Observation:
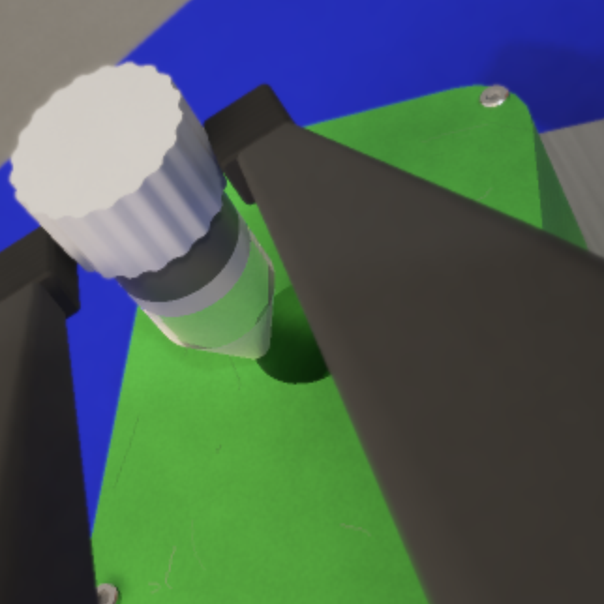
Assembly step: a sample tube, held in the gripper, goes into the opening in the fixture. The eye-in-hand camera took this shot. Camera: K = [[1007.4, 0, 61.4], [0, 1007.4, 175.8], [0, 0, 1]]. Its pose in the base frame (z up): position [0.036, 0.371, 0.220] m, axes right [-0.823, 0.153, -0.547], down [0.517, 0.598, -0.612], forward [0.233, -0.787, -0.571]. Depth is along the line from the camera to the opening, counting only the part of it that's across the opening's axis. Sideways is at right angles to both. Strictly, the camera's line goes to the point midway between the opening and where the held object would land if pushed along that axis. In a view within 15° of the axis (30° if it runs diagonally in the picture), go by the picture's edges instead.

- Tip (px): (255, 345)
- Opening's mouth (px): (308, 328)
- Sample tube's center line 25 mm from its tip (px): (193, 265)
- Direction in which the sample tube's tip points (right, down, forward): [0.49, 0.57, 0.65]
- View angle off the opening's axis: 40.0°
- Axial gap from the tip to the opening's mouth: 6.2 mm
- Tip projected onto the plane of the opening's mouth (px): (271, 364)
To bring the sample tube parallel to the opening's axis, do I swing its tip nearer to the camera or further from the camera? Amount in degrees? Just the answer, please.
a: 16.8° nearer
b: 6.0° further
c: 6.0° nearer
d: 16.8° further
c
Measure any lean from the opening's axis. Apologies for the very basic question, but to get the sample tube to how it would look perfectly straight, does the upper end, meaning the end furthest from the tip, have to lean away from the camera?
Yes
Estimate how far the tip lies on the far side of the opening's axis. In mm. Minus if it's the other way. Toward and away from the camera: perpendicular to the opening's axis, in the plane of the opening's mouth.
-1.2
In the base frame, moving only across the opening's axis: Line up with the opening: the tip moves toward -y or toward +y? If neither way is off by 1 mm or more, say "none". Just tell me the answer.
-y
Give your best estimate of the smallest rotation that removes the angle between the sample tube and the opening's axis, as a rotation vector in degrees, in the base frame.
[6, 3, 0]
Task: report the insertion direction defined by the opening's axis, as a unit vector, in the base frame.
[0.00, 0.00, -1.00]
